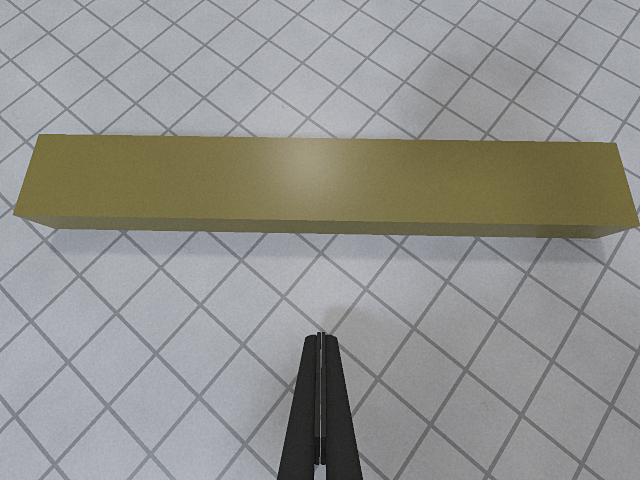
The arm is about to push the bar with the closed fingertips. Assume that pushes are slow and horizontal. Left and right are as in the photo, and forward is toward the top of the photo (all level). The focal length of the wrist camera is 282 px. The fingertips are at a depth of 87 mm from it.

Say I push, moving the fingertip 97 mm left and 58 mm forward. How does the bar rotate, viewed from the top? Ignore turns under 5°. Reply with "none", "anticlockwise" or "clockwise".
clockwise

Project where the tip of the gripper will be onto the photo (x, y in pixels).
[51, 174]

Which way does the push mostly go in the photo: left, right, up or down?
left

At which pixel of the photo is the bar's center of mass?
[323, 187]

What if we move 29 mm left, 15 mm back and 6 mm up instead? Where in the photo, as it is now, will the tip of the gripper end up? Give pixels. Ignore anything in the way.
[215, 406]
